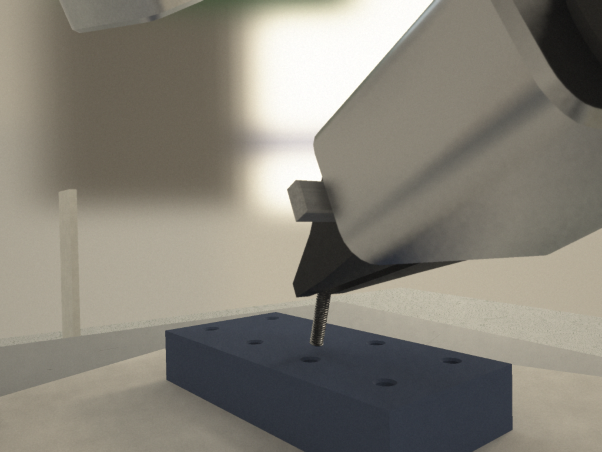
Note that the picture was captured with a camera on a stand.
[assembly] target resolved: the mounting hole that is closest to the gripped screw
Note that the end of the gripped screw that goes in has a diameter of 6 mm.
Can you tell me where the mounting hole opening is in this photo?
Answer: (310, 359)
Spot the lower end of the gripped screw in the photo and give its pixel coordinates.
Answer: (316, 343)
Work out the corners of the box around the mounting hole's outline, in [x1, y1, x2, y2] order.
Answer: [302, 357, 318, 361]
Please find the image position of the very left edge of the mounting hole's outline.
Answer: (302, 359)
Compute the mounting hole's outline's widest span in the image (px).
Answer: 16
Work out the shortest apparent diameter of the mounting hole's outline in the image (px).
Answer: 5
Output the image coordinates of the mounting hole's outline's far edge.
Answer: (310, 357)
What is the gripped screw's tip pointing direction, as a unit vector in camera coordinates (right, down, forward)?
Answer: [-0.14, 0.97, 0.21]
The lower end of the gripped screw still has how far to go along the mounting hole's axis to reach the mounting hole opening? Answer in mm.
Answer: 4 mm
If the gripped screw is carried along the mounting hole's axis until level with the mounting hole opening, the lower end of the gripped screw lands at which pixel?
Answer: (316, 352)
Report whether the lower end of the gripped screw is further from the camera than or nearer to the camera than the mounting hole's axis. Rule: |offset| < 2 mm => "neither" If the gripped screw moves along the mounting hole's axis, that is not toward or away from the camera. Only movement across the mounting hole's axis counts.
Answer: Further
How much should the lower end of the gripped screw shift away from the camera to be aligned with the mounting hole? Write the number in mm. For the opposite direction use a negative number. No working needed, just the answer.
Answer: -11
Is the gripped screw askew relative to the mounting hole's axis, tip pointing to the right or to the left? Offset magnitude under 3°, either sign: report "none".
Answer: Left
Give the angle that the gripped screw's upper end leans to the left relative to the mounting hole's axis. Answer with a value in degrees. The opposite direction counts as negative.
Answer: -9
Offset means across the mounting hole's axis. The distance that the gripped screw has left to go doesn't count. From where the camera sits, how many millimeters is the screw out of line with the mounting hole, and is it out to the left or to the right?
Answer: 2 mm, to the right
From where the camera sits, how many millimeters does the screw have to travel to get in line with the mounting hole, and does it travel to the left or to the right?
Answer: 2 mm, to the left
